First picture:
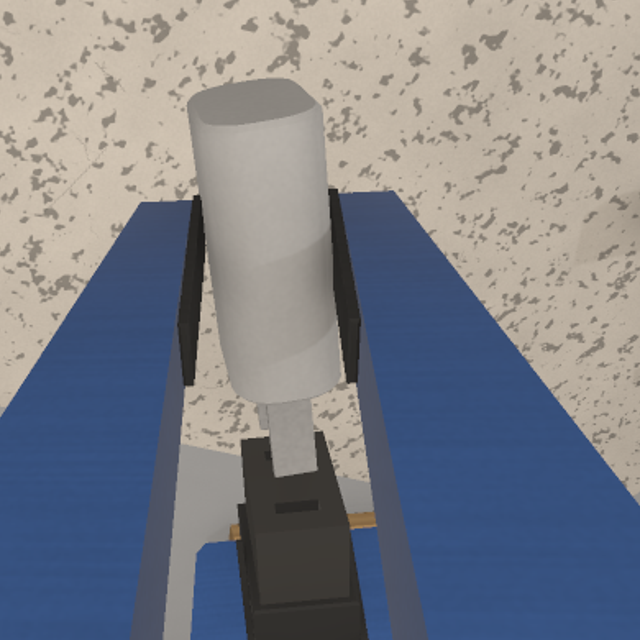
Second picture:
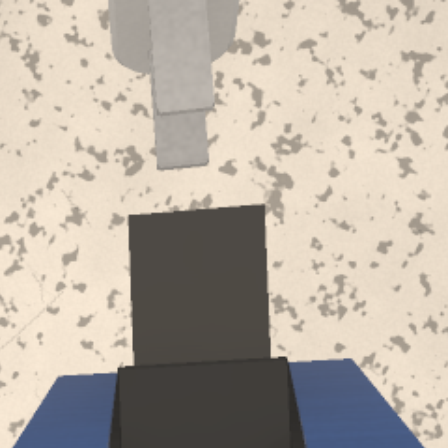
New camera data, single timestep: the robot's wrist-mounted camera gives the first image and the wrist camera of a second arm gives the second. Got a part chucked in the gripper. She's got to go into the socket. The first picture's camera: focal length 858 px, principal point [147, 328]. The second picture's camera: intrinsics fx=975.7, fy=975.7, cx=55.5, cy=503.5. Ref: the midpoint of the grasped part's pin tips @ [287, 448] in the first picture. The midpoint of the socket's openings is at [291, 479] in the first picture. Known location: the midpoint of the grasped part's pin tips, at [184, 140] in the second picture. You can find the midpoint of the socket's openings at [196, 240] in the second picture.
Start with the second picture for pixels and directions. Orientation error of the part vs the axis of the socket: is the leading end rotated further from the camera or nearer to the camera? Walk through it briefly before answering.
Leading end at [184, 140]
10 mm back along its center line: [177, 61]
If it were straight, that would be at [181, 56]
The difference has a component of 4.3 px further from the camera
At about 4.1 px/mm, that's 4.3 / 4.1 = 1.0 mm
Its rear end leans asin(1.0 / 10) = 6° that way, so its leading end points nearer to the camera
So: nearer

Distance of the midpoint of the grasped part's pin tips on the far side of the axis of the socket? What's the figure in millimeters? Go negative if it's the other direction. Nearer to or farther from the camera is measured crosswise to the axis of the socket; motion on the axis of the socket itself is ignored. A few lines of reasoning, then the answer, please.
The second picture: leading end at [184, 140], socket at [196, 240]
The first picture: leading end at [287, 448], socket at [291, 479]
Let g be the gap along the axis, d the offset away from the second picture's camera, and s the offset to the right in the second picture
s ≈ -1.0 mm
In the second picture it looks 11.3 mm out along the axis: 0.96 g - 0.29 d = 11.3
In the first picture it looks 4.7 mm out along the axis: 0.72 g + 0.68 d + 0.09 s = 4.7
Solving: g = 10.5 mm, d = -4.1 mm
So: -4.1

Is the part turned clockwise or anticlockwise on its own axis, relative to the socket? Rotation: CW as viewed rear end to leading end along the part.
anticlockwise

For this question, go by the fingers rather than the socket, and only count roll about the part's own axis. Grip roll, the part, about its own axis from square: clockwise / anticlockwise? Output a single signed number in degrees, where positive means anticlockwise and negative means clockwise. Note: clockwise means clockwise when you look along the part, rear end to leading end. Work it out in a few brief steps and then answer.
Across its leading end, its midline runs from [157, 143] to [211, 137]
Square in the fingers, that would run from [157, 145] to [211, 135]
So it's rolled about 9° anticlockwise
So: 9
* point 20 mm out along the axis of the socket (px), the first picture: [287, 383]
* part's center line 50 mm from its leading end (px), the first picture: [253, 134]
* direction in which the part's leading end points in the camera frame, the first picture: [0.16, 0.88, 0.45]
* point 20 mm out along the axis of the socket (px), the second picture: [190, 76]
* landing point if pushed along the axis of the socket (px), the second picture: [187, 230]
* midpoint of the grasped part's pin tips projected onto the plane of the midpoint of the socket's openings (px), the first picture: [289, 497]

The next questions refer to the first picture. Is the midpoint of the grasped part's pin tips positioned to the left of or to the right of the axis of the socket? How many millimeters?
left, 0.5 mm
